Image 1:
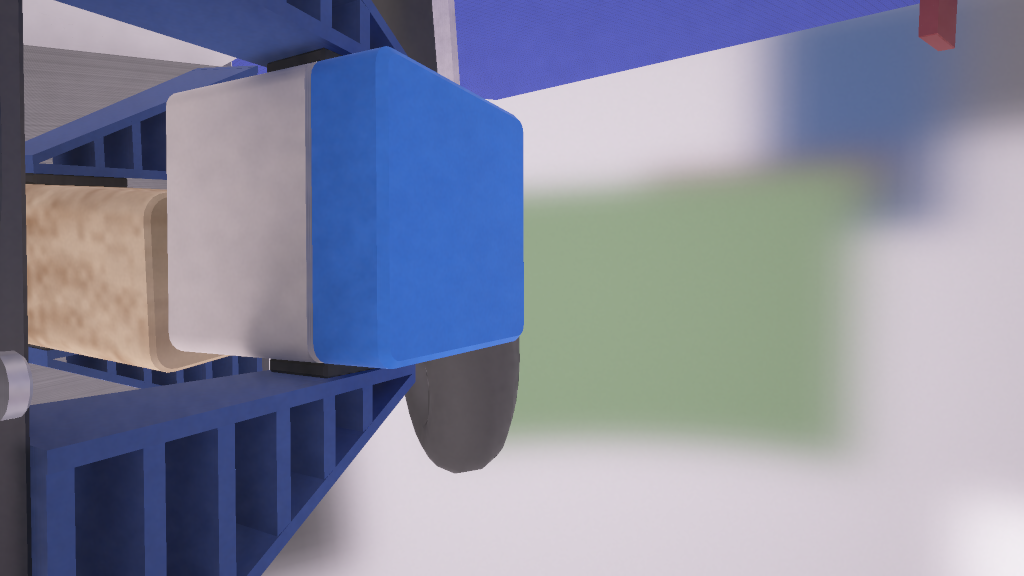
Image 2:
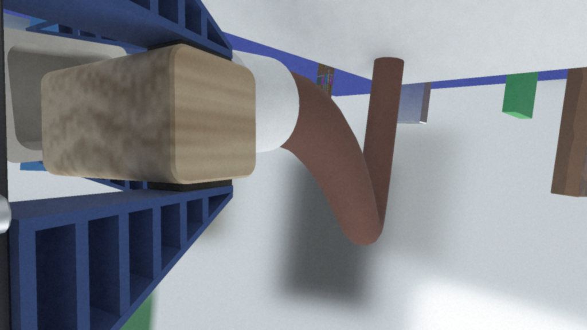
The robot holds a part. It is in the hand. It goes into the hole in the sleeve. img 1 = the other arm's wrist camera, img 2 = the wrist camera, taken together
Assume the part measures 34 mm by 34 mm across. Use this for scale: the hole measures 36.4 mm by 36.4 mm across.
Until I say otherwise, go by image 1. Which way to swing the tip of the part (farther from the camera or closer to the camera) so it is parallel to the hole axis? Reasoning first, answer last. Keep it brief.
Tip at (226, 277)
50 mm back along its center line: (65, 257)
If it were straight, that would be at (88, 277)
The difference has a component of 22.5 px closer to the camera
At about 4.63 px/mm, that's 22.5 / 4.63 = 4.9 mm
Its rear end leans asin(4.9 / 50) = 6° that way, so its tip points farther from the camera
=> Closer

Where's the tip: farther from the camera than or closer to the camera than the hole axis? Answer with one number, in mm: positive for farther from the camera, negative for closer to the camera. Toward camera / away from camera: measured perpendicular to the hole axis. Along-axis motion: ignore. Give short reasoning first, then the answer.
Image 1: tip at (226, 277), hole at (275, 230)
Image 2: tip at (94, 126), hole at (72, 99)
Let g be the gap along the axis, d the offset away from image 1's camera, and s the offset downward in image 1
s ≈ 9.3 mm
In image 1 it looks 10.1 mm out along the axis: 0.66 g - 0.75 d + 0.04 s = 10.1
In image 2 it looks 6.1 mm out along the axis: 0.38 g - 0.92 d - 0.04 s = 6.1
Solving: g = 12.7 mm, d = -1.8 mm
=> -1.8

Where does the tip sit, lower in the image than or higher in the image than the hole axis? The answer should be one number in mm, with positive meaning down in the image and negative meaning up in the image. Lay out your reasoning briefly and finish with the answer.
Tip at (226, 277), hole at (275, 230)
Gap along the axis ≈ 12.7 mm
Pushed straight in, it lands at (270, 277)
Its miss has a component of 47.1 px down in the image
Scale that way ≈ 5.07 px/mm
Offset = 47.1 / 5.07 = 9.3 mm
=> 9.3

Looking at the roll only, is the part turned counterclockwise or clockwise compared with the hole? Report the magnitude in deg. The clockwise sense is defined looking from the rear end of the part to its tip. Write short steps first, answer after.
Across its tip, its midline runs from (224, 197) to (228, 353)
Matched to the hole, that would run from (231, 198) to (222, 355)
So it's rolled about 6° clockwise
=> Clockwise, 6°

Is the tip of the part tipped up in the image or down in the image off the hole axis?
Down

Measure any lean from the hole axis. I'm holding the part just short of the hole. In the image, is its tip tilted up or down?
Down

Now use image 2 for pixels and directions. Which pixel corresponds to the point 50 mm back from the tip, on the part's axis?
(196, 120)

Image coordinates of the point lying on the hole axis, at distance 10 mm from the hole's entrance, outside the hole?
(85, 99)

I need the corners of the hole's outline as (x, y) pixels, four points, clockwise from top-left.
(5, 39), (118, 55), (122, 144), (17, 152)

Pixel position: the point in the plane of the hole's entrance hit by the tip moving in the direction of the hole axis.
(78, 124)
